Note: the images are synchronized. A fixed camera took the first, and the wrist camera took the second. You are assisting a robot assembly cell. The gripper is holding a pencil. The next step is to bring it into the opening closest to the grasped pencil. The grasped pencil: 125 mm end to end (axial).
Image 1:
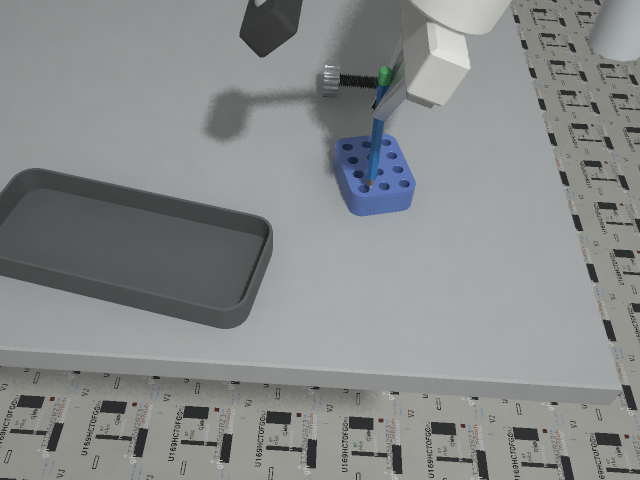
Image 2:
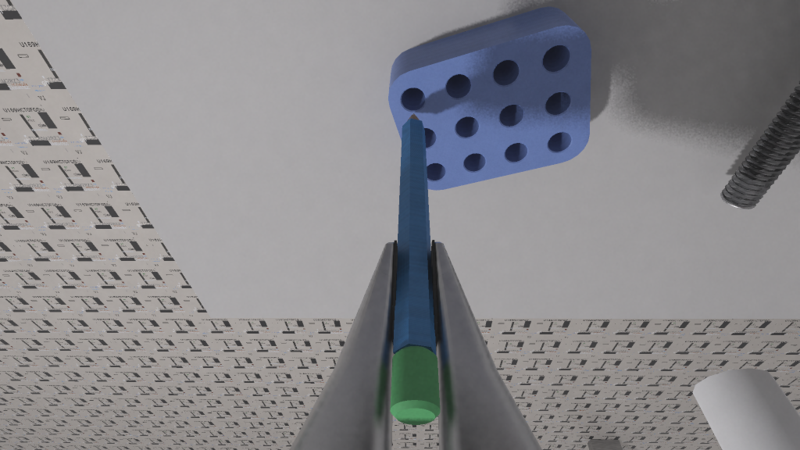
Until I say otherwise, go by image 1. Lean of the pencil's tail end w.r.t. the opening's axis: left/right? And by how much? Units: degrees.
1° left

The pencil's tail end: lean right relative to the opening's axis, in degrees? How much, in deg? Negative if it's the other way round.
-1

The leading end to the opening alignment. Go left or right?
left

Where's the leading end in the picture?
[370, 187]

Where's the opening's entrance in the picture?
[363, 188]

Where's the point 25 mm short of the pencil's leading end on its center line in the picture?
[372, 167]

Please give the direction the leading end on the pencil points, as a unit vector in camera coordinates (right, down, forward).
[-0.02, 0.65, 0.76]

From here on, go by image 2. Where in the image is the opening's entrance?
[413, 99]

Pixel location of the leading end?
[413, 114]

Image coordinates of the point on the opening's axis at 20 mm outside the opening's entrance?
[413, 123]

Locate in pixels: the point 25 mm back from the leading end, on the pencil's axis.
[413, 144]

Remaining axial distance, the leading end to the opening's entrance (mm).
1.7 mm

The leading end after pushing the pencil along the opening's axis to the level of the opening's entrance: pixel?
[413, 112]

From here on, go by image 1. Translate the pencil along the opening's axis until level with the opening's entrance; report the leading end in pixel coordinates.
[370, 188]
